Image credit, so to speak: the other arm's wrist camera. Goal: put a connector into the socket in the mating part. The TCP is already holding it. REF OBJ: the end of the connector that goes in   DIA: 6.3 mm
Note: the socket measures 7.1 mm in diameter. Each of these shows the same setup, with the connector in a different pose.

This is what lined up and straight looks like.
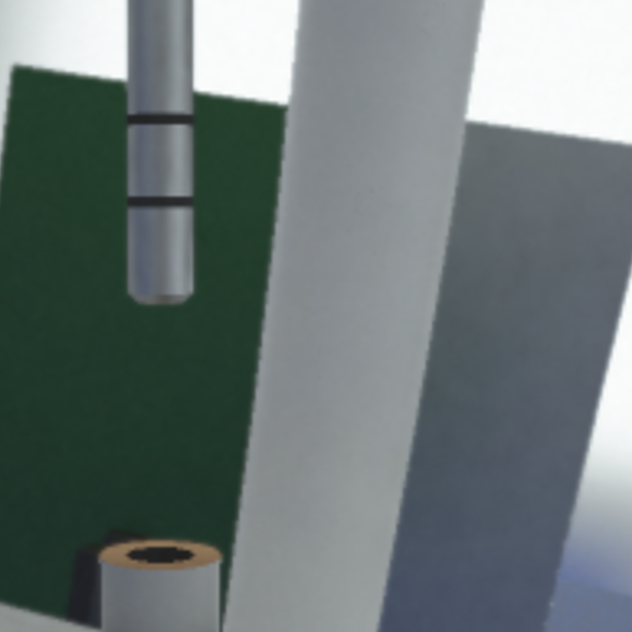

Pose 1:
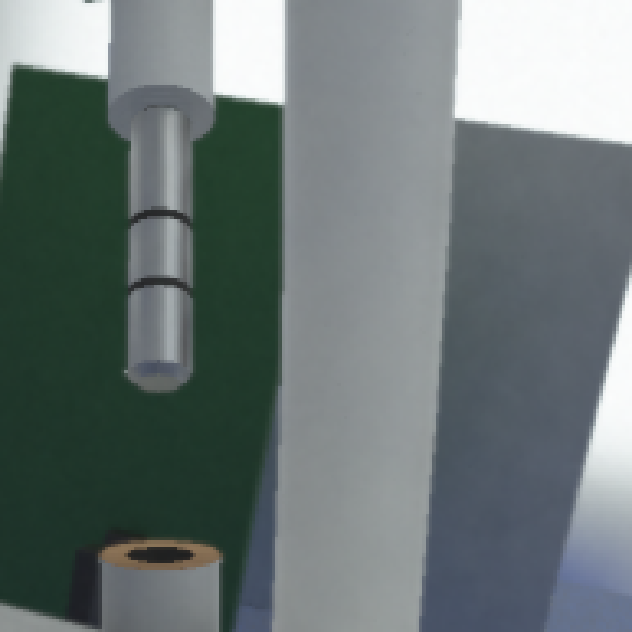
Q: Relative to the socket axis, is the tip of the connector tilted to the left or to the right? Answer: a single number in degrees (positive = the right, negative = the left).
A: 0
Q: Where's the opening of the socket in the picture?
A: x=160, y=555

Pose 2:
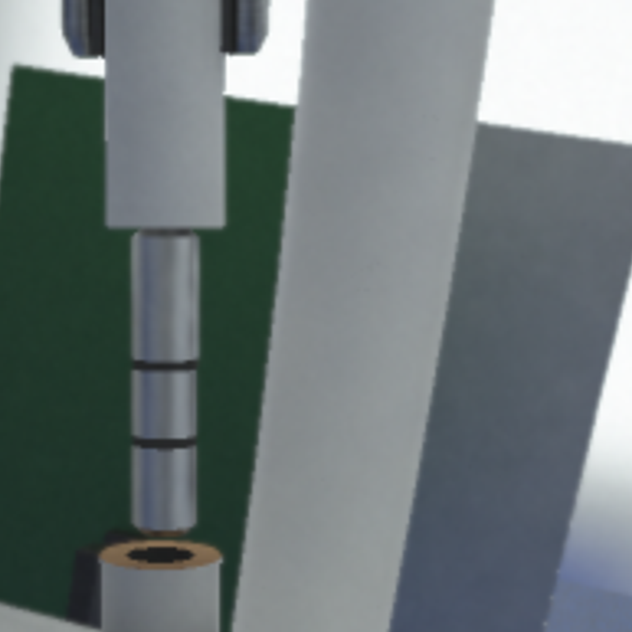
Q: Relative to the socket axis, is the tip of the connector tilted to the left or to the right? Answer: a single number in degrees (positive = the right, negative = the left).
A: 0
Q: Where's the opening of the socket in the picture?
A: x=160, y=555

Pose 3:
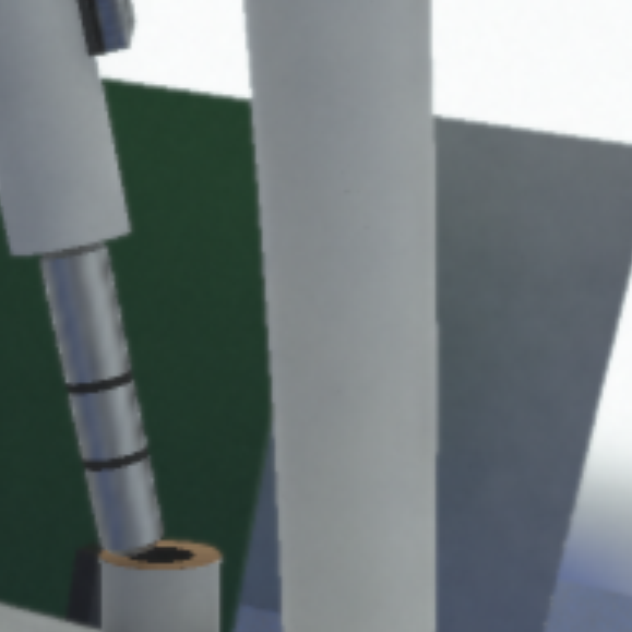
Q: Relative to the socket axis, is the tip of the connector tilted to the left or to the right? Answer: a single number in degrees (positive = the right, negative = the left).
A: 11
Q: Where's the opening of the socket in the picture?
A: x=160, y=555

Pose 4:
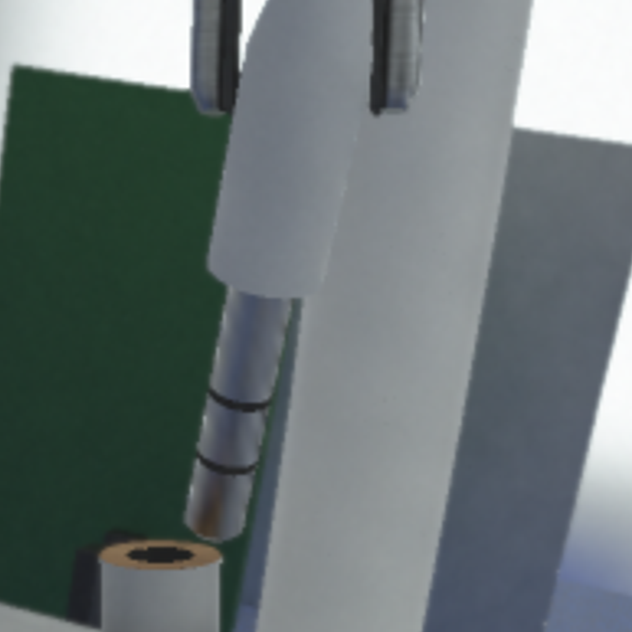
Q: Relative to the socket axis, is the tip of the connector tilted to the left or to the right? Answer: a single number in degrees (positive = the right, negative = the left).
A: -9
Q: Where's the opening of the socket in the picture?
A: x=160, y=555

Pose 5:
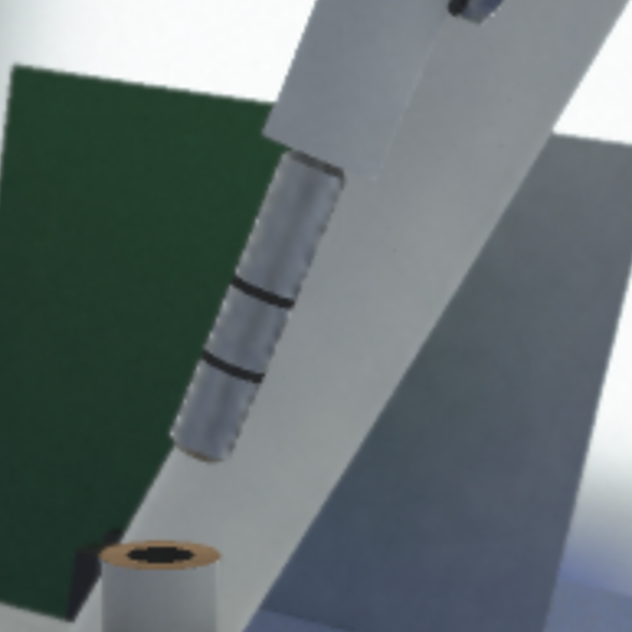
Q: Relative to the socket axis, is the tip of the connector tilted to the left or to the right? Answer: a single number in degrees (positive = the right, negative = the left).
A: -21
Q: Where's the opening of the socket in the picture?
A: x=160, y=555

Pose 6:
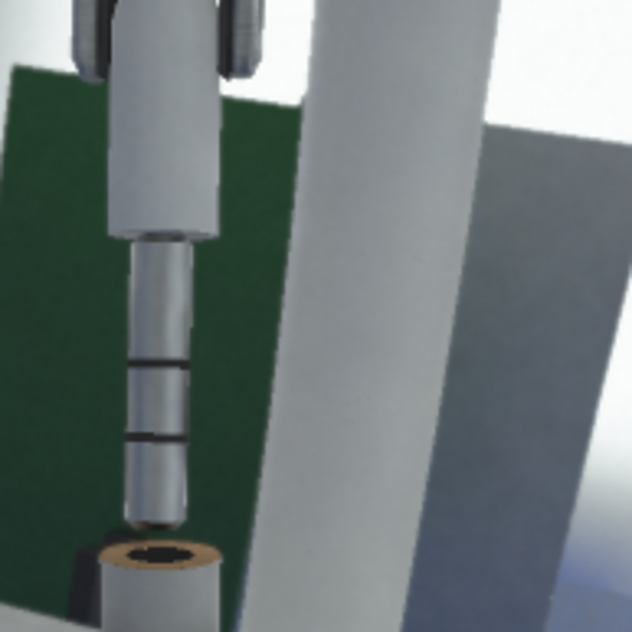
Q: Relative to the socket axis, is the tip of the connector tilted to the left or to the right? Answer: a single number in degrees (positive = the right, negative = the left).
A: -1
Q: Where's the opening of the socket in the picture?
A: x=160, y=555
